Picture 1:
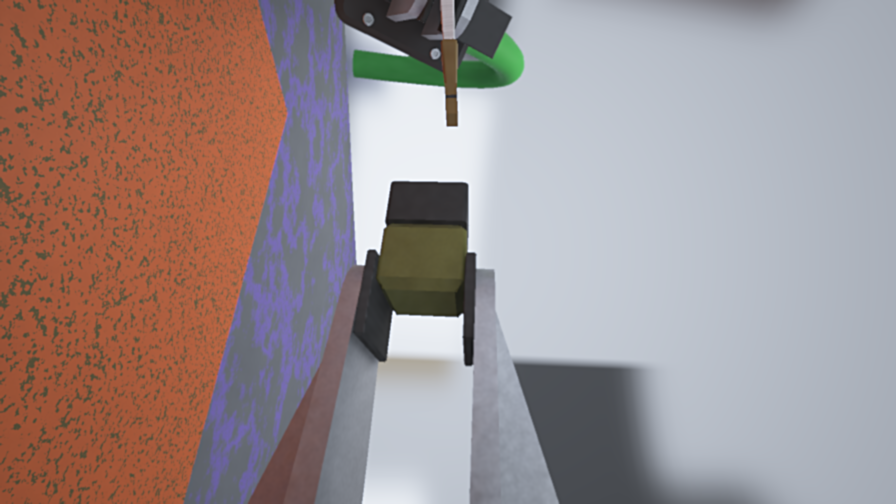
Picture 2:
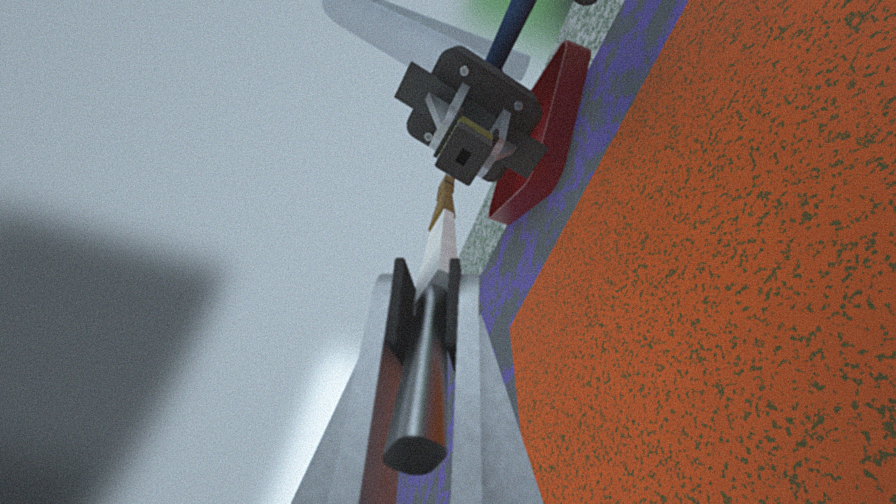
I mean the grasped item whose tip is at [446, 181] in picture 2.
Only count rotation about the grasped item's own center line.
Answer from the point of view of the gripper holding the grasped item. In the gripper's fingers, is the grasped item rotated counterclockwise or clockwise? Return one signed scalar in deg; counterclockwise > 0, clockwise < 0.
-31
